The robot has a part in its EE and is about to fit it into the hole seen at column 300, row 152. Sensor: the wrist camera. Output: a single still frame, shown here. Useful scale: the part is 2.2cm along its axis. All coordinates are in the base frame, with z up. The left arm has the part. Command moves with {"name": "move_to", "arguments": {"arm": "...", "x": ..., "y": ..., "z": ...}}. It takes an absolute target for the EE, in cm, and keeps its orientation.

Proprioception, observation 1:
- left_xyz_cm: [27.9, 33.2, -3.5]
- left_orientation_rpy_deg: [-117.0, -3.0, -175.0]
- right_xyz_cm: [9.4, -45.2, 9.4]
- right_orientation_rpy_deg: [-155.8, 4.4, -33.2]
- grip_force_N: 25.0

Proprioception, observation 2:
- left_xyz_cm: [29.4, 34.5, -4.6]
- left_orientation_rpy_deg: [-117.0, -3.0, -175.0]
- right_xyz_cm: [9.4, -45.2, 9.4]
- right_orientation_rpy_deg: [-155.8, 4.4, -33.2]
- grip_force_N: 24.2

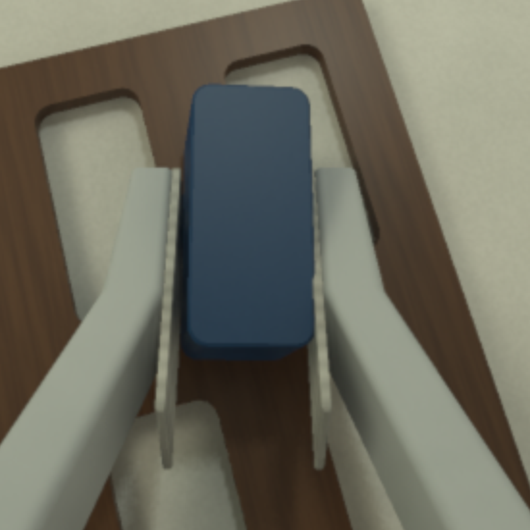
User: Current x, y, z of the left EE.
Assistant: [29.4, 34.5, -4.6]
